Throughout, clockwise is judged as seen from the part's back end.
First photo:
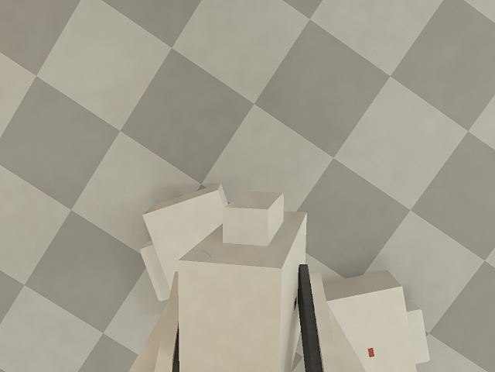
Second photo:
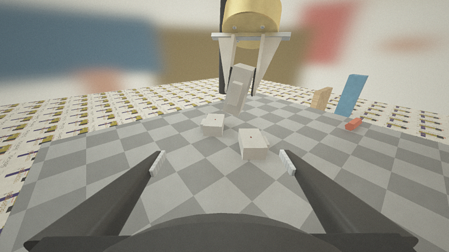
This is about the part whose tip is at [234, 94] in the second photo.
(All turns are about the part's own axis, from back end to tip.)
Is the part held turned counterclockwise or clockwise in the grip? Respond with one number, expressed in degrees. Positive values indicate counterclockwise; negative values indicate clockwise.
12
